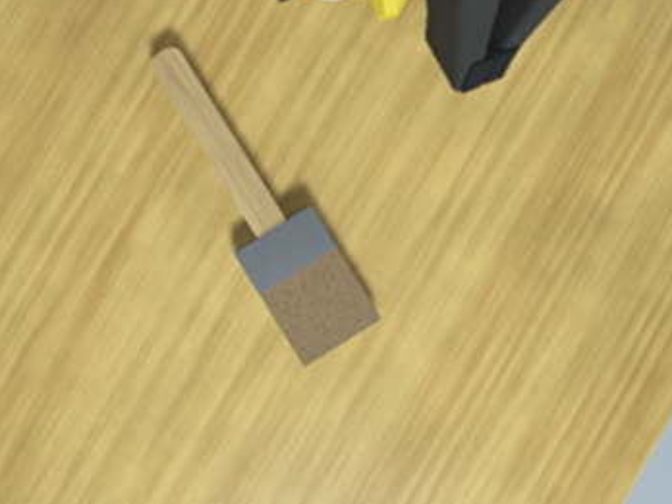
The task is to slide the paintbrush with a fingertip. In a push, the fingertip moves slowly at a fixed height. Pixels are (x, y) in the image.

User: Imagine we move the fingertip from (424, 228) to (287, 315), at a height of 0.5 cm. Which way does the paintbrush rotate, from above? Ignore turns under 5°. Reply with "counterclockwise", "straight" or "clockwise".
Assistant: clockwise
